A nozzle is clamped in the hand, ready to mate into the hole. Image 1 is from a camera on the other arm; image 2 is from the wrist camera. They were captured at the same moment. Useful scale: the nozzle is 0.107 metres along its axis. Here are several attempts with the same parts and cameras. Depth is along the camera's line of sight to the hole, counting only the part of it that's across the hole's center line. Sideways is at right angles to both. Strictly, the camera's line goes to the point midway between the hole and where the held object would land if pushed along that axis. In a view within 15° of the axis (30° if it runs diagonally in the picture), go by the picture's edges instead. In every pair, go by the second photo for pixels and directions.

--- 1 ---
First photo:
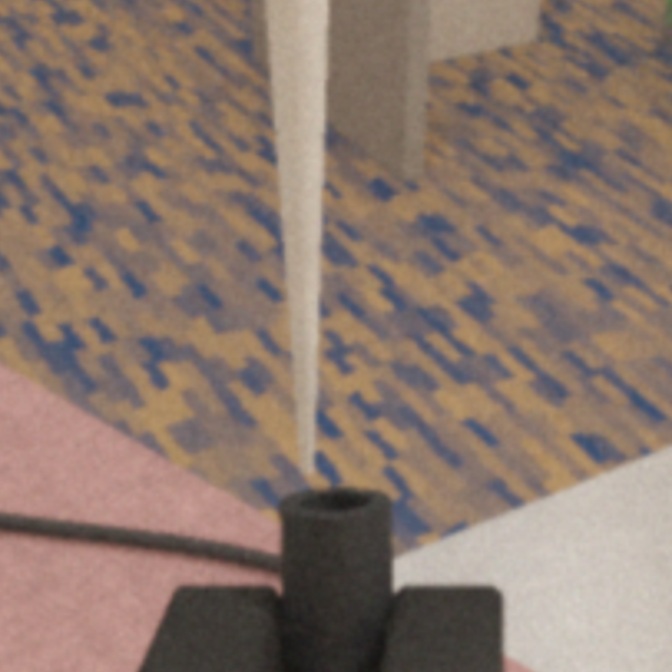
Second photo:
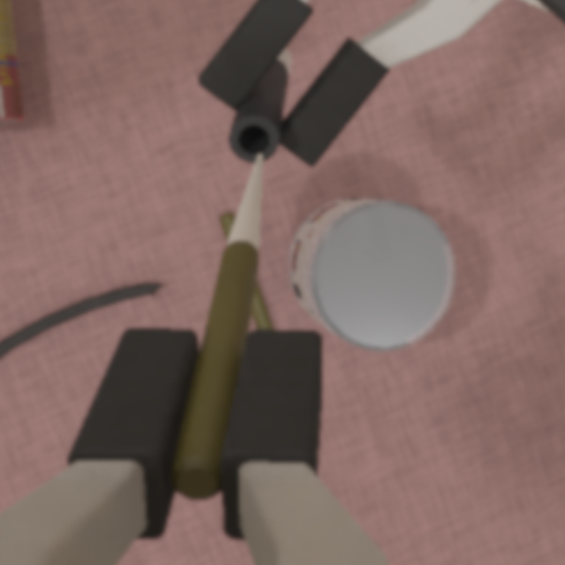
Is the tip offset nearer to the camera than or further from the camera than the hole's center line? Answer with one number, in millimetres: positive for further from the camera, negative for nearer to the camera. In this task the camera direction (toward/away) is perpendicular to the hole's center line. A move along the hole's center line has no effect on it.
2.5
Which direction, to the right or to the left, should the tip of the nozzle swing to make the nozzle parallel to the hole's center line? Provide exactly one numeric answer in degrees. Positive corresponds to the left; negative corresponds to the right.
0.0
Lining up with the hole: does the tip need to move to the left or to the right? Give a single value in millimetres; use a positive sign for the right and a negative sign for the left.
-2.1
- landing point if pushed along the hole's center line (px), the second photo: [261, 152]

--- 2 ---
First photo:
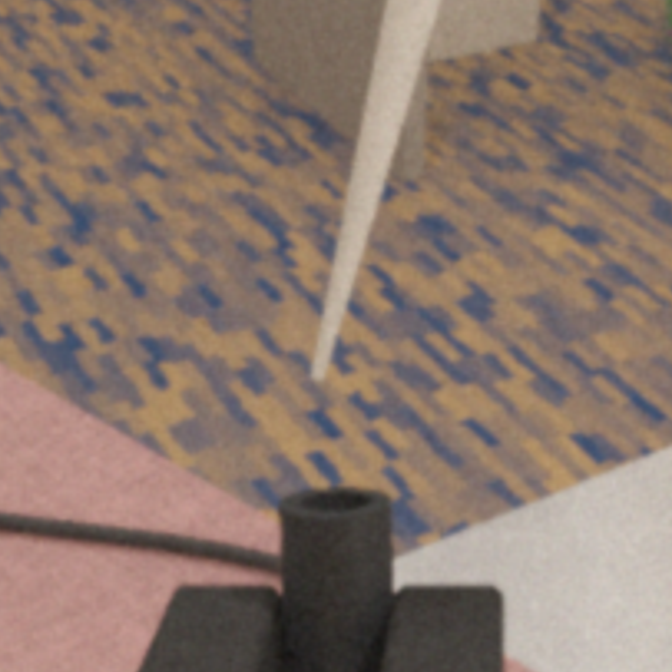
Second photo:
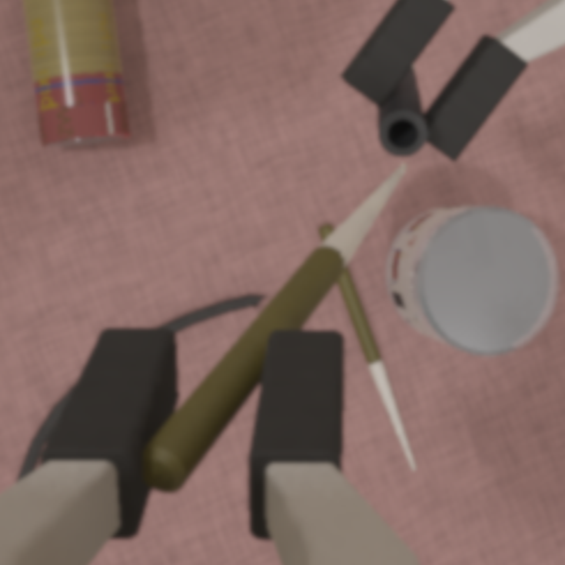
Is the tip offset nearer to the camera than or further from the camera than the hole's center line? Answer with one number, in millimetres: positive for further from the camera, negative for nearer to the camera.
3.3
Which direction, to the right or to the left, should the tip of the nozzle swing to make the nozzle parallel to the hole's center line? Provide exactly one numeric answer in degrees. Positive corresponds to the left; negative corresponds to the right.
18.4
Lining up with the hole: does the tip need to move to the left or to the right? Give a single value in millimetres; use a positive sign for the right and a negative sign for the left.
0.4
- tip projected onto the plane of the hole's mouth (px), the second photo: [402, 148]

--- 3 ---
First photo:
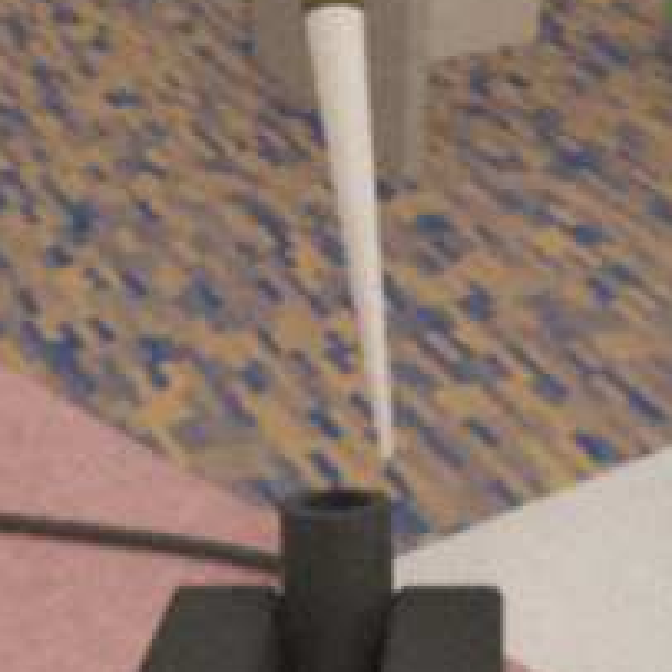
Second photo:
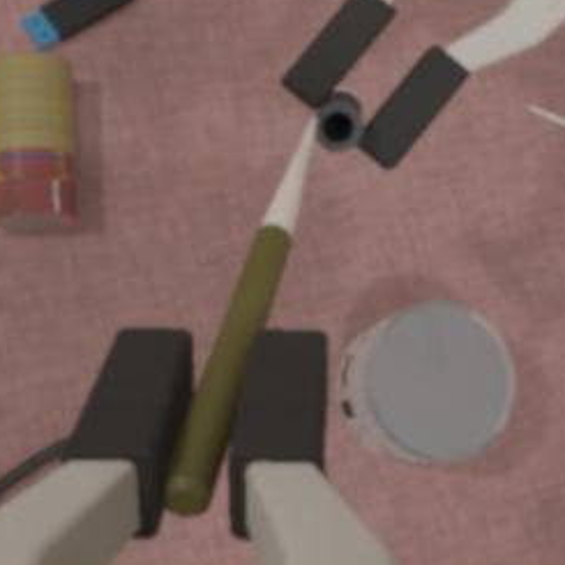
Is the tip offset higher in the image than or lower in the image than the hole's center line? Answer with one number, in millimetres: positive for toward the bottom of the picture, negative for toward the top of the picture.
-1.9
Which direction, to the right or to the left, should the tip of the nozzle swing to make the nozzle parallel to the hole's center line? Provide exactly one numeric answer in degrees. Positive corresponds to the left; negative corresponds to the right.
6.5
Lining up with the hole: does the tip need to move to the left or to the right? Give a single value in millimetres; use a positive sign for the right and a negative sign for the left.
4.9
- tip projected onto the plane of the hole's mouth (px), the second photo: [315, 118]

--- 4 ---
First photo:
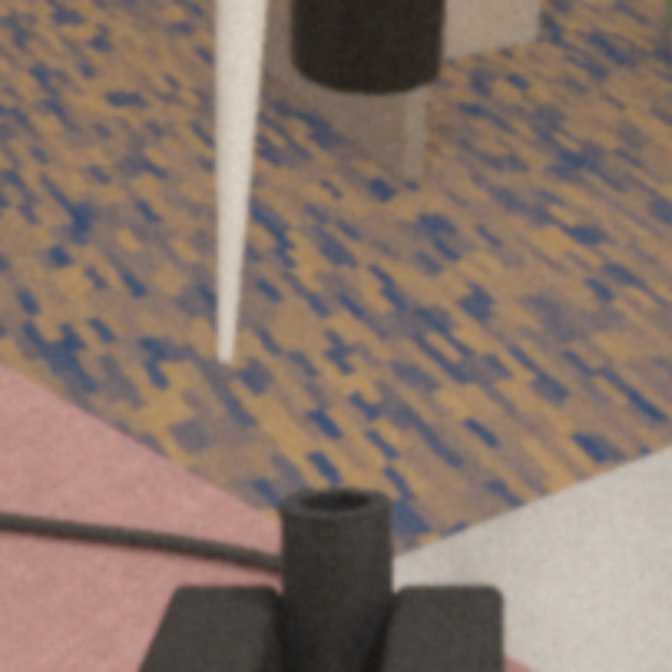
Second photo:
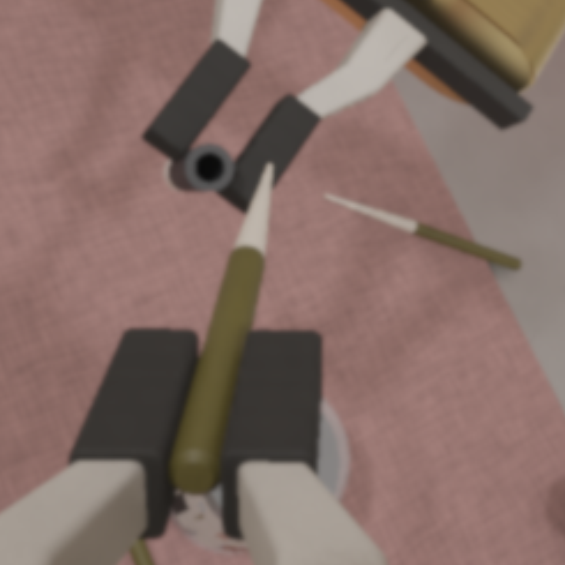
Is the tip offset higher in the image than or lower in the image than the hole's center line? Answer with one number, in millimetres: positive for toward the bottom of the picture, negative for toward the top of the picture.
0.1
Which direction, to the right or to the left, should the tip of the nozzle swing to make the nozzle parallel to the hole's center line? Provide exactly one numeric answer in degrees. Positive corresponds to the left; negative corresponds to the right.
14.2
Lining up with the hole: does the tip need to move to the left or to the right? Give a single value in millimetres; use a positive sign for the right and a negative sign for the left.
-11.2
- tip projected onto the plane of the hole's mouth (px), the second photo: [258, 168]

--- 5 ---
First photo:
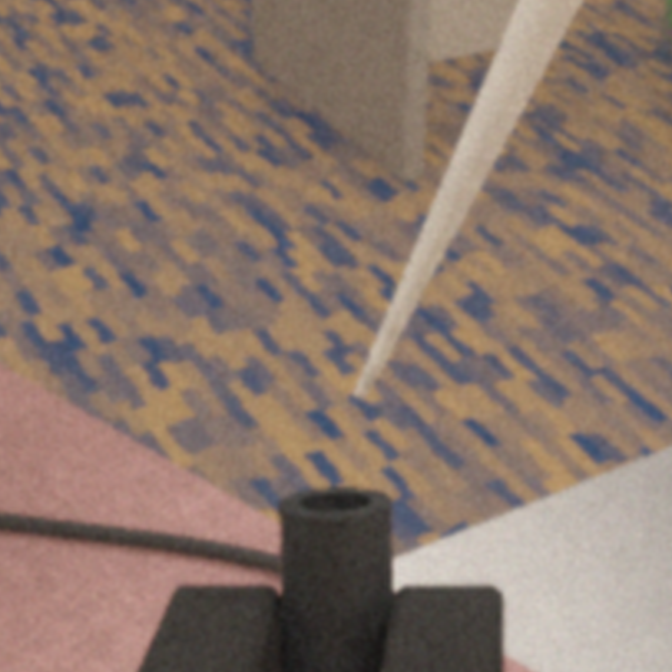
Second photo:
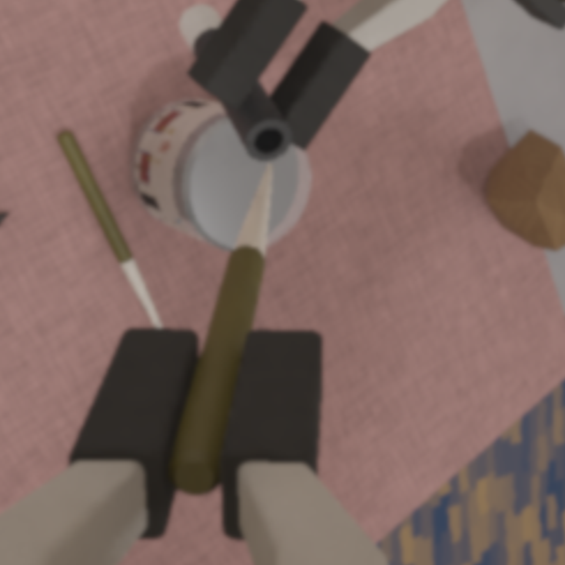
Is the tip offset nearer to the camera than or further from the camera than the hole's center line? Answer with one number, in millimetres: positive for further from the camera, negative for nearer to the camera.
-1.3
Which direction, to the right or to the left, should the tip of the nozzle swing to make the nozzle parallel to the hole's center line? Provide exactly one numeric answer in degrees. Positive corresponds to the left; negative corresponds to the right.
13.8
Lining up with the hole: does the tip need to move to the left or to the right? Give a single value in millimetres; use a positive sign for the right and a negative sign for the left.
2.6
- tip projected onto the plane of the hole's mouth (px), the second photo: [256, 142]
